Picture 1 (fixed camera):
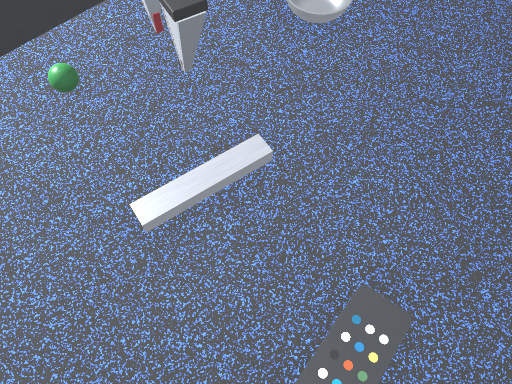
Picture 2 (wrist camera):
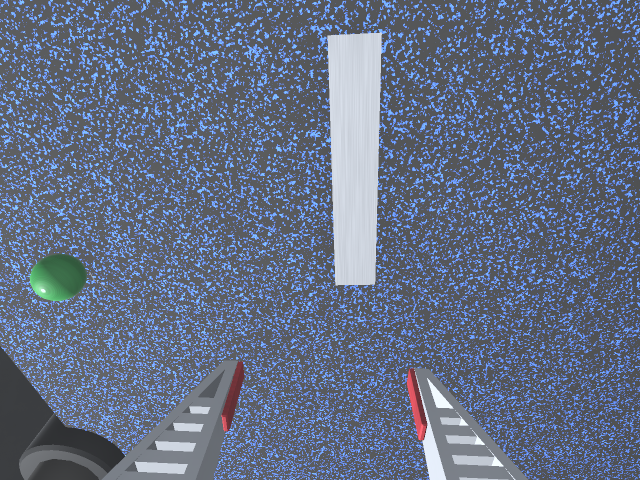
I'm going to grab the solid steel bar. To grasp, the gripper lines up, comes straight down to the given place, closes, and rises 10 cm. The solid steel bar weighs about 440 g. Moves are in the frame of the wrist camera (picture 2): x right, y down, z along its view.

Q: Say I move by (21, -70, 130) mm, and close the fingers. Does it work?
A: Yes.

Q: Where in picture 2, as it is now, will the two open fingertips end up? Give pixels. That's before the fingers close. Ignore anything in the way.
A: (325, 168) and (391, 170)

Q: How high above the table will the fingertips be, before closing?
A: 8 mm
